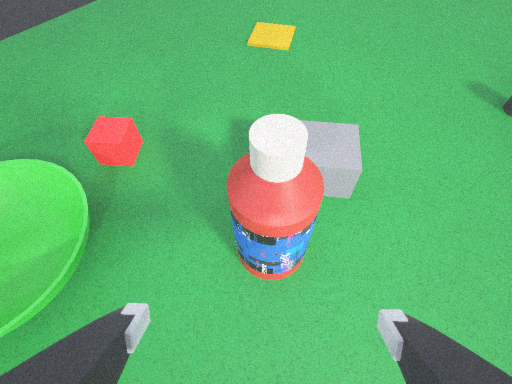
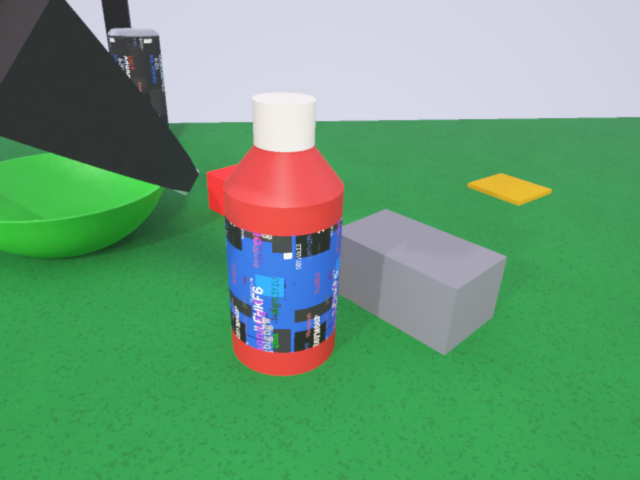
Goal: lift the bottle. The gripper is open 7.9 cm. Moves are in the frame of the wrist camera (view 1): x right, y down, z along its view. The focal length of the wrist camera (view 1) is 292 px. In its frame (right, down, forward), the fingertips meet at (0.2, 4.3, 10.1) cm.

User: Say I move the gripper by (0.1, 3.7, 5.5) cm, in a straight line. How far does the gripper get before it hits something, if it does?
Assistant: All the way

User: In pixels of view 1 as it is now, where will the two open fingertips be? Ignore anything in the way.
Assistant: (189, 339) and (336, 343)

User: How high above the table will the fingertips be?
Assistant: 5.8 cm

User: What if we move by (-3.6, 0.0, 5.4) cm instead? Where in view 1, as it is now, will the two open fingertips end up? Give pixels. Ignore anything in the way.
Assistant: (120, 271) and (267, 274)

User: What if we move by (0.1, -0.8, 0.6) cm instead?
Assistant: (157, 283) and (372, 288)

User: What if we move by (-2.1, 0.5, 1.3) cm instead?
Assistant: (108, 312) and (308, 317)

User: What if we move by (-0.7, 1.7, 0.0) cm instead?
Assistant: (131, 361) and (358, 367)

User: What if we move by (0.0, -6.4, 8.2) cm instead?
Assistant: (197, 157) and (322, 158)

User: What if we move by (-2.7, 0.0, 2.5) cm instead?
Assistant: (109, 288) and (290, 292)

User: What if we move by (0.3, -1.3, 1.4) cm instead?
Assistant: (169, 266) and (370, 270)

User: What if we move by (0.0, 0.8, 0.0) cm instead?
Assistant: (150, 335) and (377, 342)
